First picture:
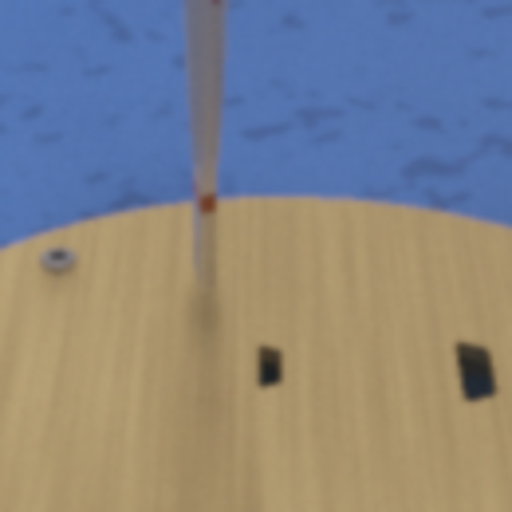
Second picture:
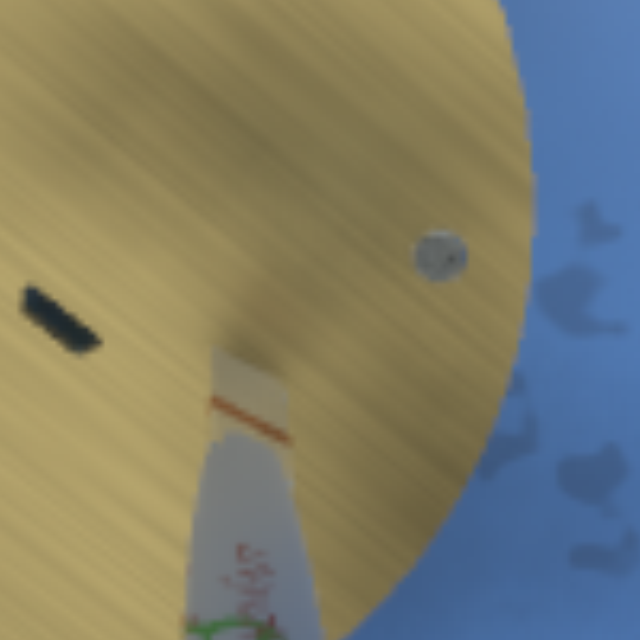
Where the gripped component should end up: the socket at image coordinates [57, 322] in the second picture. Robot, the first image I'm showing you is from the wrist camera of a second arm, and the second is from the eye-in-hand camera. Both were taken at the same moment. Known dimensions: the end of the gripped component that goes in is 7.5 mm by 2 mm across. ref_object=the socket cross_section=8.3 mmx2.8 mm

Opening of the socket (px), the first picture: (270, 366)
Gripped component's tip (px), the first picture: (205, 279)
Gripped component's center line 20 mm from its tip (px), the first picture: (205, 121)
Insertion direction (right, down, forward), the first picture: [0.05, 0.88, 0.47]
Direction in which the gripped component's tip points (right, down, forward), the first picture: [0.03, 0.93, 0.36]
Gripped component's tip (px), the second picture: (242, 372)
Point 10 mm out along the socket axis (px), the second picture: (39, 363)
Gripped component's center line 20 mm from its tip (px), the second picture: (247, 482)
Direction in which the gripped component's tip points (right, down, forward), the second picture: [0.00, -0.53, 0.85]
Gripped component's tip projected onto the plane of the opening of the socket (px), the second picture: (244, 364)
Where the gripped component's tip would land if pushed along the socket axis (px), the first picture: (205, 294)
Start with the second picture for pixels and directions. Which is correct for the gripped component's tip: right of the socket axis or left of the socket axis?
Right
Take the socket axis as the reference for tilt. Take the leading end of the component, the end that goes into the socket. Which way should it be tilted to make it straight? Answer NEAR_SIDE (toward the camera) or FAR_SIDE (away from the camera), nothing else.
FAR_SIDE
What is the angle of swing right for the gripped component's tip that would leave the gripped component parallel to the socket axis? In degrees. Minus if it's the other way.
6
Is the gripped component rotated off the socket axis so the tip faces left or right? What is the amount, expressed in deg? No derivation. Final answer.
6° left
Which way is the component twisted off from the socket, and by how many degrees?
Counterclockwise, 9°
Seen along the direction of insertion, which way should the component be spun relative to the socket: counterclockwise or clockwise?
It should be spun clockwise.
